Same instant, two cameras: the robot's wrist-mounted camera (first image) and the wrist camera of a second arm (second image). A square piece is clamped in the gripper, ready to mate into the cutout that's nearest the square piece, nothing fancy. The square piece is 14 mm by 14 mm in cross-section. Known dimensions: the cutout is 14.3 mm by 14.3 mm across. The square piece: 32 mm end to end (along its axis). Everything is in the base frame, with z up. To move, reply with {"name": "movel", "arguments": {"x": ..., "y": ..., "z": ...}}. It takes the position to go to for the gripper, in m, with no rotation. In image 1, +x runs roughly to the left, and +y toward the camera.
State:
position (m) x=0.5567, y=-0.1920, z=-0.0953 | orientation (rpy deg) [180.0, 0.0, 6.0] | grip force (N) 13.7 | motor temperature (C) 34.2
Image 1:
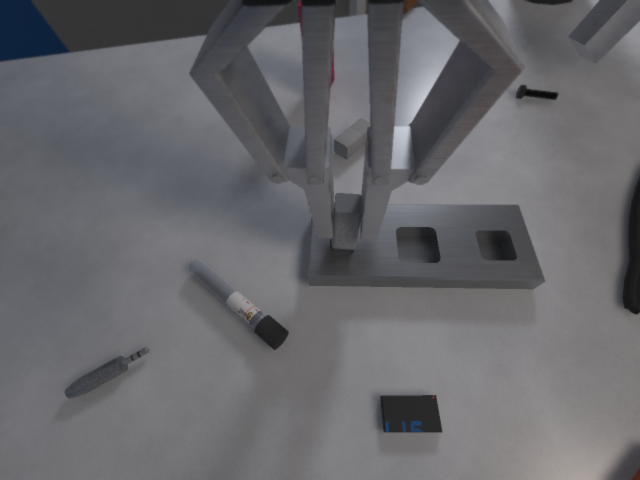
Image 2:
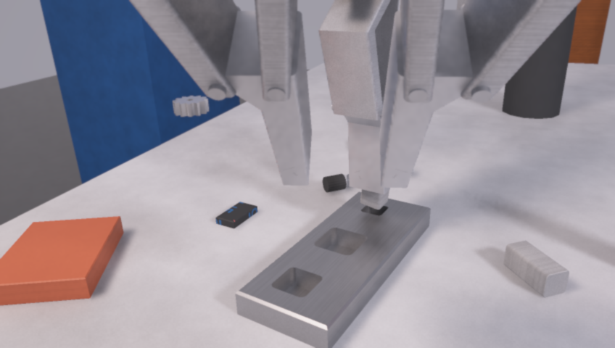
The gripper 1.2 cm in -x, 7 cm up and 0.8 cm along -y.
{"name": "movel", "arguments": {"x": 0.5447, "y": -0.2000, "z": -0.0253}}
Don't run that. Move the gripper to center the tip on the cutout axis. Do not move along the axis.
{"name": "movel", "arguments": {"x": 0.5578, "y": -0.1921, "z": -0.0953}}
